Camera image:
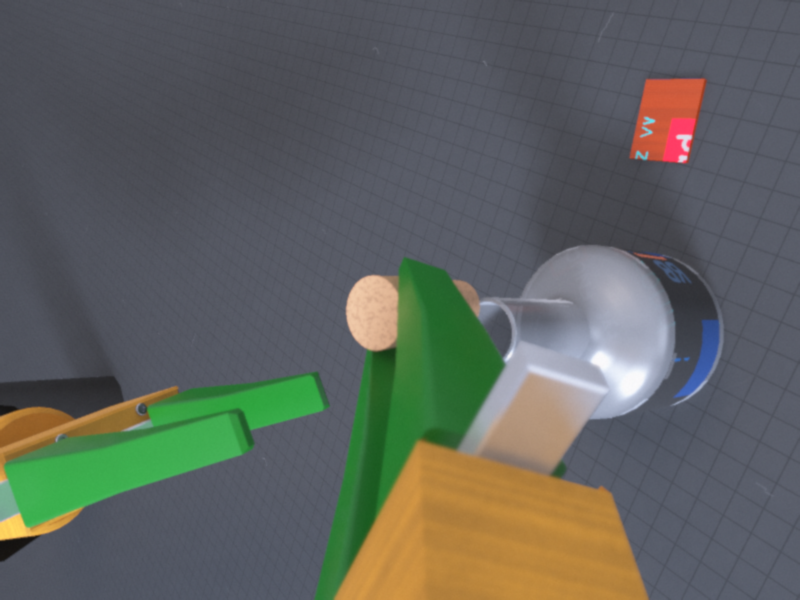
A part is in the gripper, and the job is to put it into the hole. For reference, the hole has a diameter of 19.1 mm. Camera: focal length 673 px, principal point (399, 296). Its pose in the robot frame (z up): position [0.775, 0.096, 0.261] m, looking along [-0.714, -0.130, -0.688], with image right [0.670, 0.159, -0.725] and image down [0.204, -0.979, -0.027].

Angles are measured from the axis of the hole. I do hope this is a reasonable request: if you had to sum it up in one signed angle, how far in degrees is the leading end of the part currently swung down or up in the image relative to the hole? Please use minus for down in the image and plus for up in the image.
+4°
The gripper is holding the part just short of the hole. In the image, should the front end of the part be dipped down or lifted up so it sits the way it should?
down
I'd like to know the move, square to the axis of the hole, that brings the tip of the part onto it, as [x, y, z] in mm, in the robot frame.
[10.4, -6.2, 0.0]
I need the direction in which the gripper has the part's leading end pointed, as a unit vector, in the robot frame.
[-0.14, 0.04, -0.99]
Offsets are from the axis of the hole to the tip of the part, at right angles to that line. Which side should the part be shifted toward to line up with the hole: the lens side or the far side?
the lens side
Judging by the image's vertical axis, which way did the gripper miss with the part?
Up
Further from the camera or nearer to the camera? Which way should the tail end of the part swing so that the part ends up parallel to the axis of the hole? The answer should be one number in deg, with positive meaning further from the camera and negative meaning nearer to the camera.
7
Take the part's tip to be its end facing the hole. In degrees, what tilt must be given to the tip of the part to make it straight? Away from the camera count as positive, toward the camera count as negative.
-7°
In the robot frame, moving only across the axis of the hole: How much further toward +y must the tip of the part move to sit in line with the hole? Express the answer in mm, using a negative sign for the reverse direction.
-6.2
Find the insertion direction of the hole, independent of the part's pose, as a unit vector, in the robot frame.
[0.00, 0.00, -1.00]
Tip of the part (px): (458, 305)
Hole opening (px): (486, 333)
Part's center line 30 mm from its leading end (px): (397, 311)
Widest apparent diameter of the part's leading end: 50 px
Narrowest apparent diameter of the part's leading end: 41 px
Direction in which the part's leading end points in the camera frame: [0.63, -0.04, 0.77]
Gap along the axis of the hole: 3.1 mm
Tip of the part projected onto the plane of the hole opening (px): (465, 305)
